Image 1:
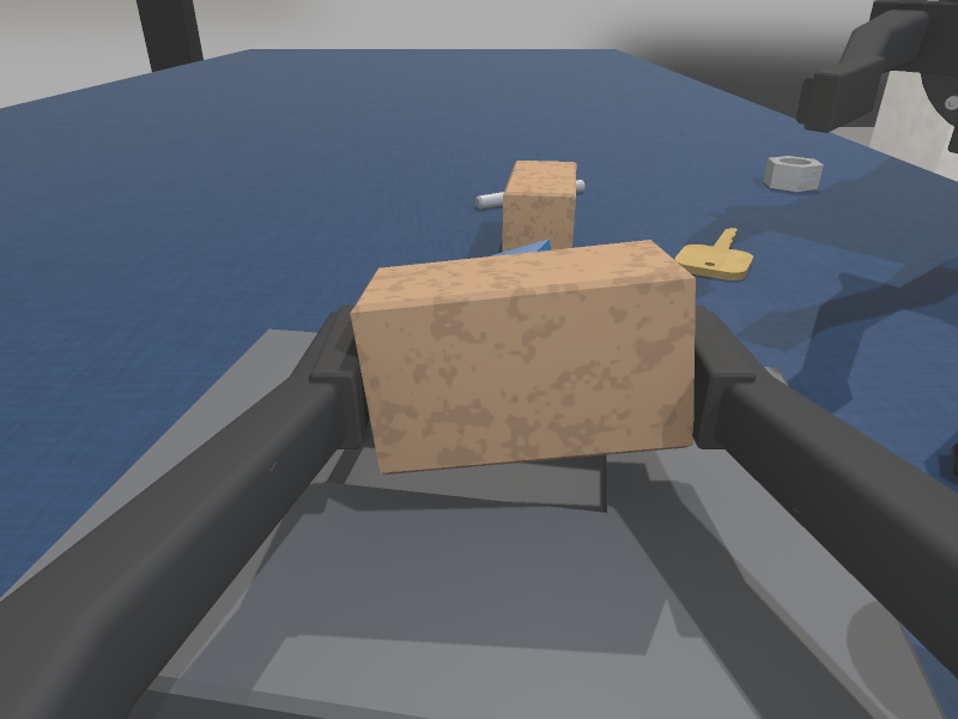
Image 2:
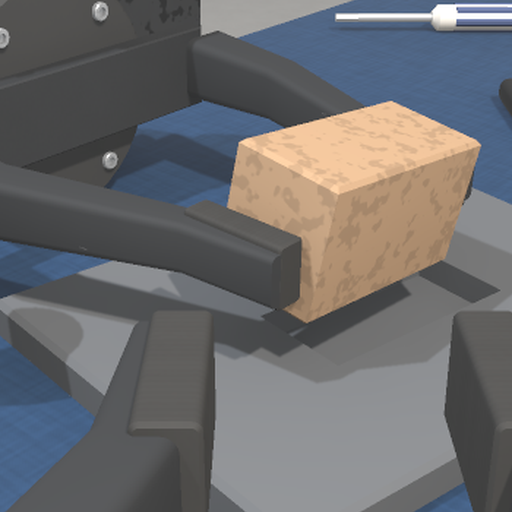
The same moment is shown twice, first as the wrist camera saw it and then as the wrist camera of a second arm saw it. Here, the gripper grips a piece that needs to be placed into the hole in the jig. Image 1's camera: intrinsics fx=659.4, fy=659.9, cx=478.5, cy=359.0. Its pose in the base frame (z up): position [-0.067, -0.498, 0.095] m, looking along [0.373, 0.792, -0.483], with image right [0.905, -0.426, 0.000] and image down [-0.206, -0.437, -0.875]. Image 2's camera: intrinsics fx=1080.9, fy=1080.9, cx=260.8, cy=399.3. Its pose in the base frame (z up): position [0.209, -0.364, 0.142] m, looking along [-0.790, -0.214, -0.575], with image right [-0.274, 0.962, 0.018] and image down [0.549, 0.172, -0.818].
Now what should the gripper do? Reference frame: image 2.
Tilt the piece's top 9° left, pivoting on its leading end. Turn it 9° clockwise, as seen from its top. Shift the piece 12 mm right and 5 mm away from the camera. Then guide it straight in.
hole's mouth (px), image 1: (473, 454)
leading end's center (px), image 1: (530, 428)
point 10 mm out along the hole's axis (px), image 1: (473, 415)
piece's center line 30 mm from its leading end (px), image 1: (517, 279)
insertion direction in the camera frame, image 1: [0.00, 0.88, 0.48]
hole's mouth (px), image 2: (383, 302)
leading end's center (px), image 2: (335, 266)
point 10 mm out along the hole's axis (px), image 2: (387, 266)
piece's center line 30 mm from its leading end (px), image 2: (365, 147)
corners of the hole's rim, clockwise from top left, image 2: (260, 316), (421, 250), (501, 290), (338, 365)
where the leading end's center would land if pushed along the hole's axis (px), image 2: (332, 309)
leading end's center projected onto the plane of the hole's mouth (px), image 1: (528, 476)
